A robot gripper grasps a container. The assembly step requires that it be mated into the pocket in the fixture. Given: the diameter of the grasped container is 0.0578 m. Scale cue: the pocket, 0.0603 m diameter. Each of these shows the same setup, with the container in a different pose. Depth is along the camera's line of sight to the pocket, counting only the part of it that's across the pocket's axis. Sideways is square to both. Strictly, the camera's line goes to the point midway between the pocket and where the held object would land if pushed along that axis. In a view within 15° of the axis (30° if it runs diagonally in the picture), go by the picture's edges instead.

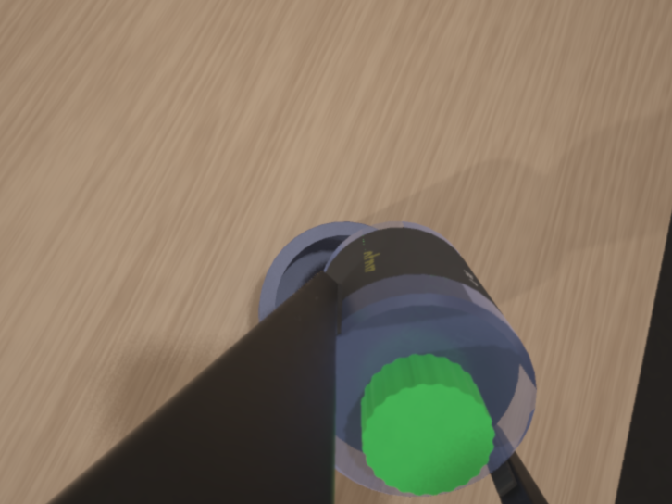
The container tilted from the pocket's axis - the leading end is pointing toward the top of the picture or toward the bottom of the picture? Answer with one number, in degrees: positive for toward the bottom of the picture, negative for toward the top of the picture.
-28
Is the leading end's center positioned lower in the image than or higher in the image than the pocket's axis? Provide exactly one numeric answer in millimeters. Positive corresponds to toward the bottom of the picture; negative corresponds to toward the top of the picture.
-4
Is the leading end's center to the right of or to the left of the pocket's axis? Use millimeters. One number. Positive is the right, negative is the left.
15
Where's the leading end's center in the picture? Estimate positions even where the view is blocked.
(394, 291)

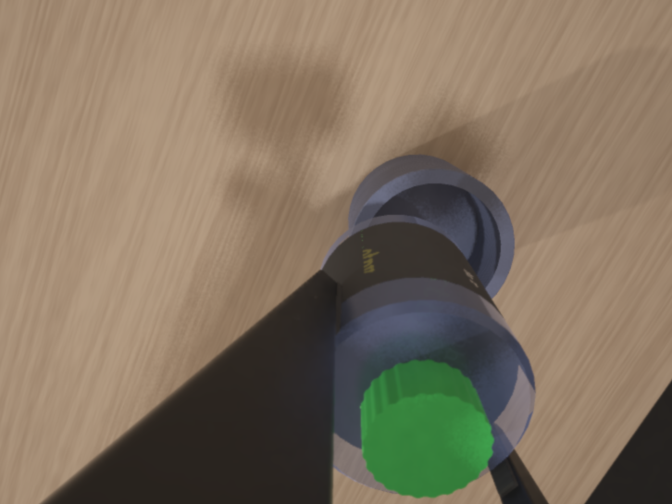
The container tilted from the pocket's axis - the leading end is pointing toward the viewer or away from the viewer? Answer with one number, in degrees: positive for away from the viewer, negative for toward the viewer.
-3
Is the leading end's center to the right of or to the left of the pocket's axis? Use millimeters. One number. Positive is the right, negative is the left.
-20
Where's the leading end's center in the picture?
(392, 284)

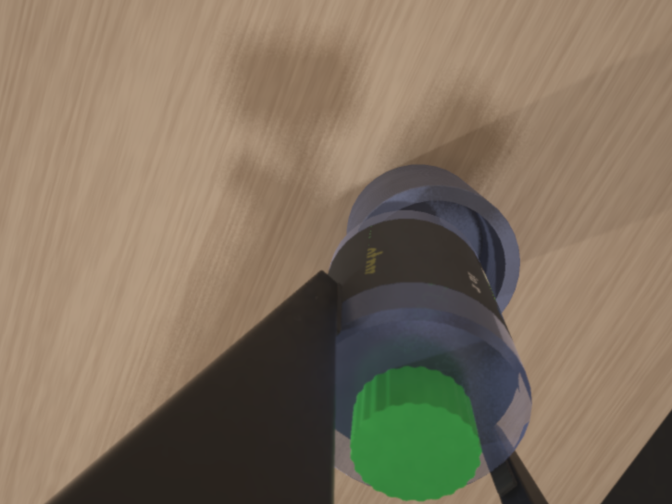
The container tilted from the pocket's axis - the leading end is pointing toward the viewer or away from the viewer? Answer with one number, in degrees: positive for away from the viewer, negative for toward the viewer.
-3
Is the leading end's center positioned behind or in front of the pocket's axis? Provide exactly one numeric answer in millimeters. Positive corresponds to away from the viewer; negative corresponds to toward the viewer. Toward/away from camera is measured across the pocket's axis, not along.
-7
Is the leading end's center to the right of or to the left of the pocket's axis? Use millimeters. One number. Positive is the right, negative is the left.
-12
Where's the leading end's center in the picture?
(403, 279)

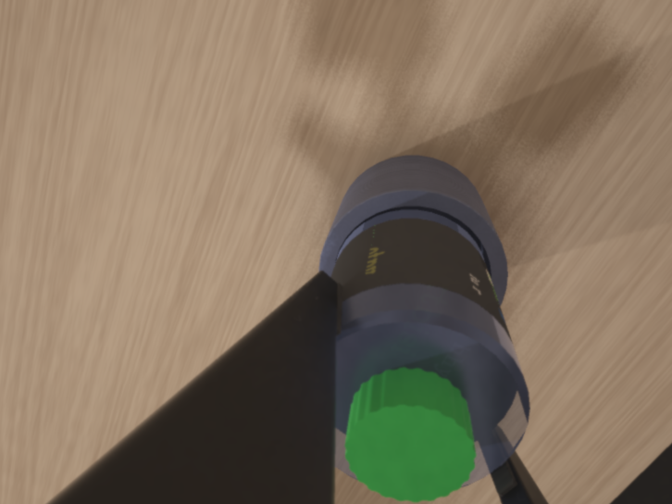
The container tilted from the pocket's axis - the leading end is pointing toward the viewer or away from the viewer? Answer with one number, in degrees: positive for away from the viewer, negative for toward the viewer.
0
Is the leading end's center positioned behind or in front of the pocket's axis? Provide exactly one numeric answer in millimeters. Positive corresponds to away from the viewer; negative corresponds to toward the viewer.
-1
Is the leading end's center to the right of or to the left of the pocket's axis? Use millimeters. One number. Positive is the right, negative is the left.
-1
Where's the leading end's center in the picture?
(409, 278)

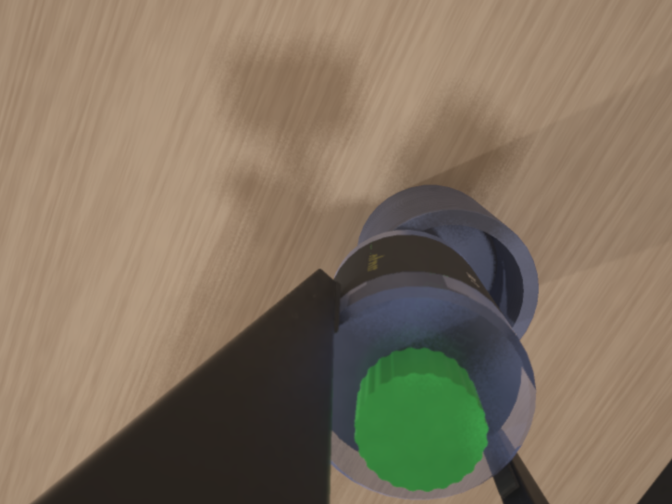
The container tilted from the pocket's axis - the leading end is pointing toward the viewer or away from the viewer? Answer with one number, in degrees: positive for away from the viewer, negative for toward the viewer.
5
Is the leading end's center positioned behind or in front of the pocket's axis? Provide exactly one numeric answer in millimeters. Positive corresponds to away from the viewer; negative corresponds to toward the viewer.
-7
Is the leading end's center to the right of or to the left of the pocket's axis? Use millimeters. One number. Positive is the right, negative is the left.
-17
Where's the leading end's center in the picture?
(403, 301)

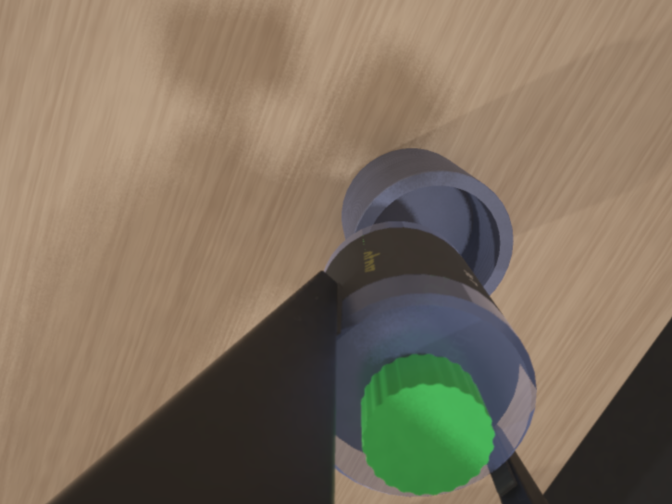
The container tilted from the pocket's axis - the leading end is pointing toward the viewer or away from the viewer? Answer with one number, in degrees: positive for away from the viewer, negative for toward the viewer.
6
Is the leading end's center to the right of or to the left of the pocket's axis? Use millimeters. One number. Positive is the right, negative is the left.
-21
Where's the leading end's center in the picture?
(394, 291)
